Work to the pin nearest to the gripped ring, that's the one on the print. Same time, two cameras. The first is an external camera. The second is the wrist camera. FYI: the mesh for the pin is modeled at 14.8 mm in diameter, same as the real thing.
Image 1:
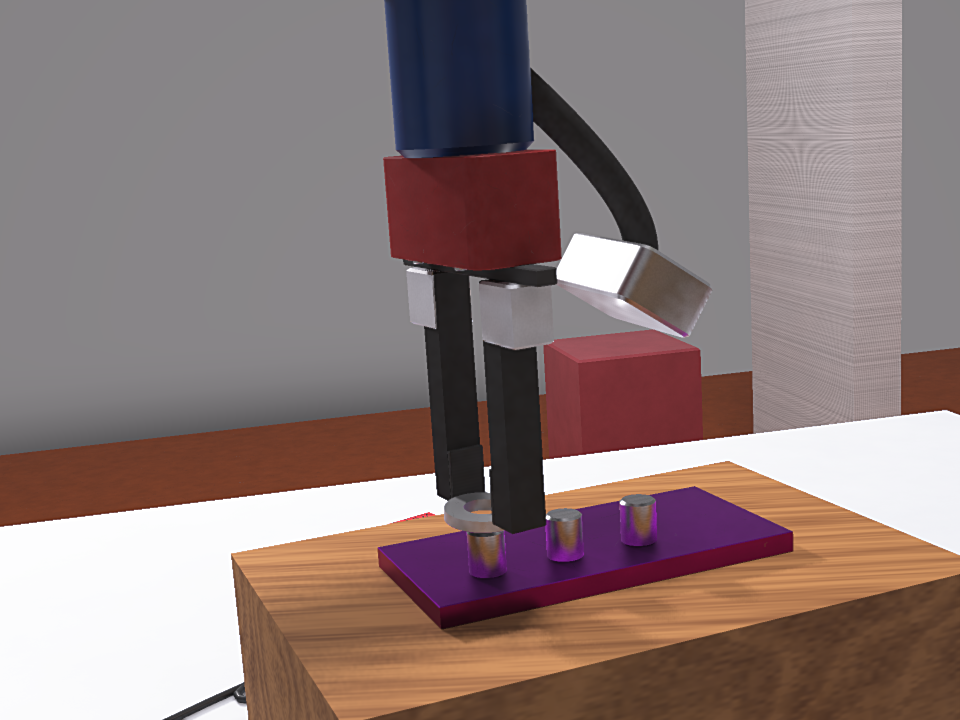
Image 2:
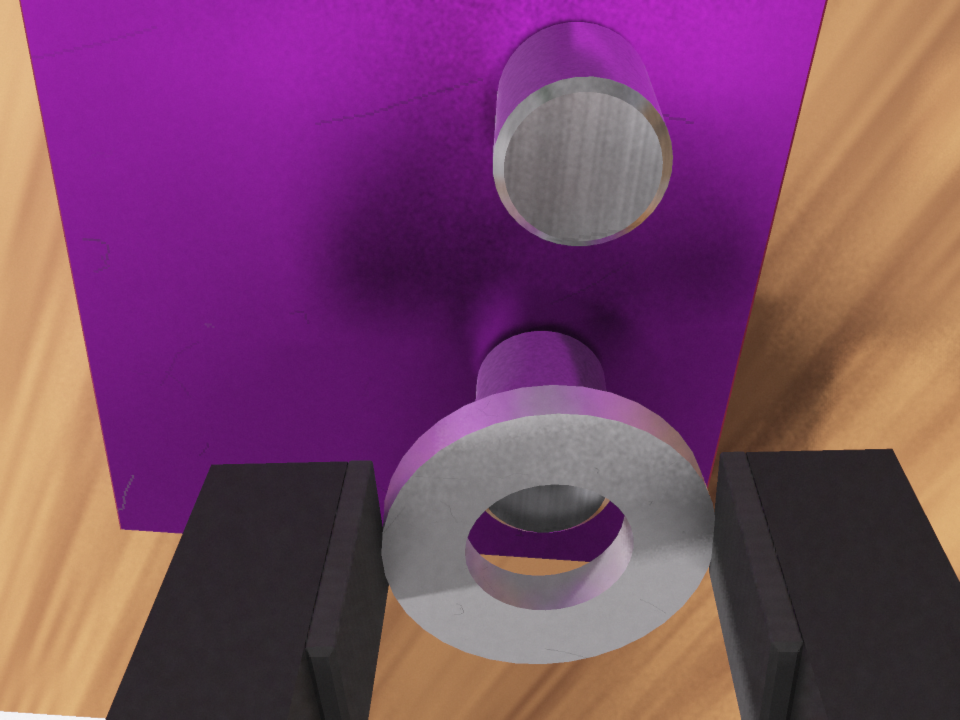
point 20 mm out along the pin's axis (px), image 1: [482, 478]

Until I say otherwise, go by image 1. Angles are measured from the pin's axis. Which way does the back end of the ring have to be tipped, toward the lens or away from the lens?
Away from the lens

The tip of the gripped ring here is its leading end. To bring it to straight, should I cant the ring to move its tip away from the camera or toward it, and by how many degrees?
Tip toward the camera, 4°
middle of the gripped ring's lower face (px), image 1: [483, 517]
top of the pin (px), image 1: [485, 528]
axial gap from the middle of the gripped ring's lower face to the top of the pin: 4 mm

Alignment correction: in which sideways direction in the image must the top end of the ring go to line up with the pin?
Left

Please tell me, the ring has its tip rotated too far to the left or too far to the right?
Too far to the left.
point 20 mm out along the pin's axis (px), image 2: [548, 642]
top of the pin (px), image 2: [543, 484]
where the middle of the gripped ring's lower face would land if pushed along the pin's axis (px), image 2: [543, 486]
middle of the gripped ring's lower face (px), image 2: [544, 516]
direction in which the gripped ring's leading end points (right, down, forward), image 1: [0.01, 0.97, 0.25]
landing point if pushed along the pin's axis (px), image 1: [484, 528]
